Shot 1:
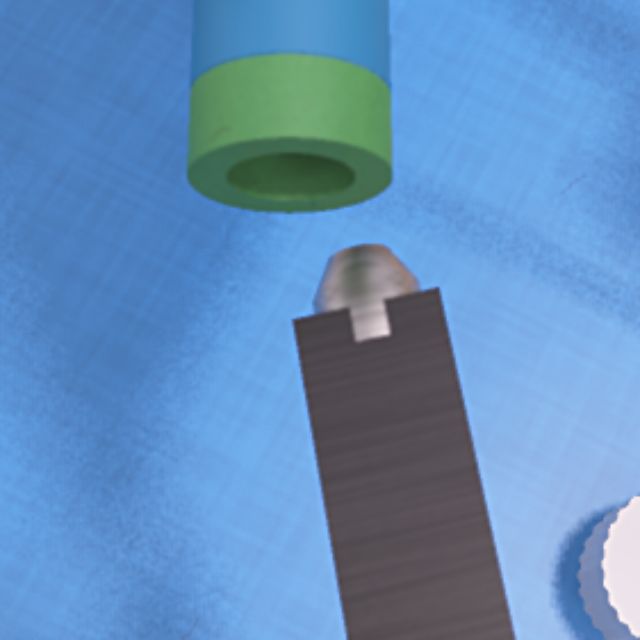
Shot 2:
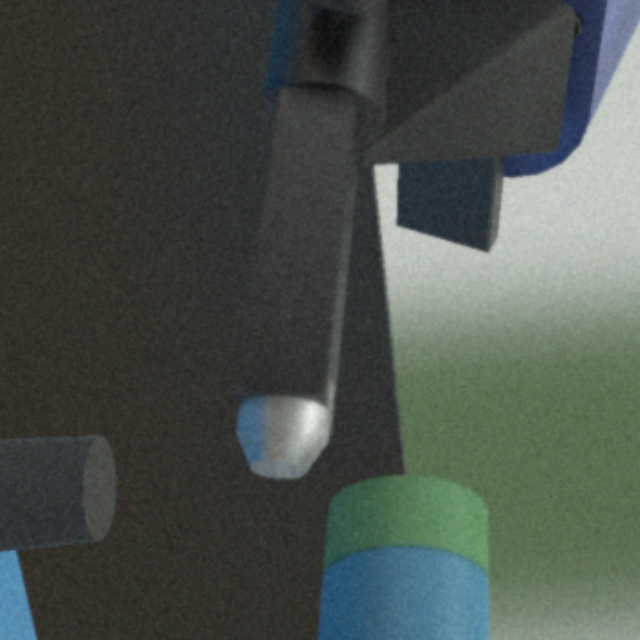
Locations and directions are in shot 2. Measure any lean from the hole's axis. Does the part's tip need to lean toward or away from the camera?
It needs to lean toward the camera.
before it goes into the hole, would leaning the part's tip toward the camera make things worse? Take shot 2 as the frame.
no
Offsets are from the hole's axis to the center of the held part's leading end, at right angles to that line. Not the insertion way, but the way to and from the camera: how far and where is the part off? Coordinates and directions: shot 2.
3.1 mm too close to the camera
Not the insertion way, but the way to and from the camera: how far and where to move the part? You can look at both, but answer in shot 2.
3.1 mm farther from the camera
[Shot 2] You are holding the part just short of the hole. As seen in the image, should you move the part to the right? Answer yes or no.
Yes
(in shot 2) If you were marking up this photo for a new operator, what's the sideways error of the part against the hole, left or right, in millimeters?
Left, 12.9 mm
